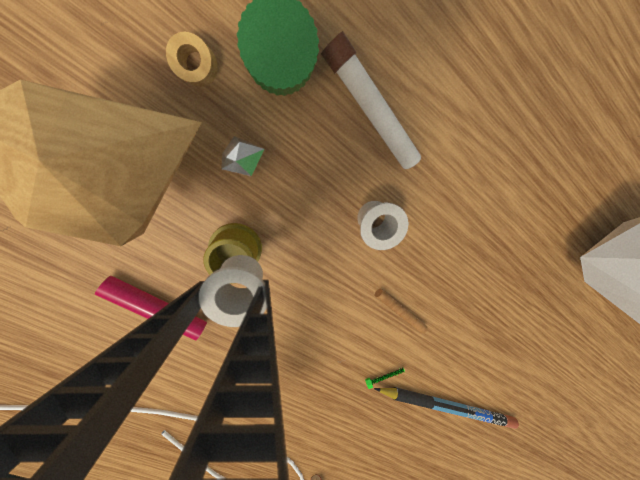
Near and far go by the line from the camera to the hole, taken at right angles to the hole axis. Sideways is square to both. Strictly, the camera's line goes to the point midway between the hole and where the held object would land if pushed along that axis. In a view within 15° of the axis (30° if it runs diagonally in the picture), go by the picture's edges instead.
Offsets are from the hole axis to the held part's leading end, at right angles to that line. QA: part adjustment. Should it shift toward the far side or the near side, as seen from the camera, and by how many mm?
Far side, 5.8 mm
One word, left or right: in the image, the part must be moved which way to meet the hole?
left
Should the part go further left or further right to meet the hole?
left
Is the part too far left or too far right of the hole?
right
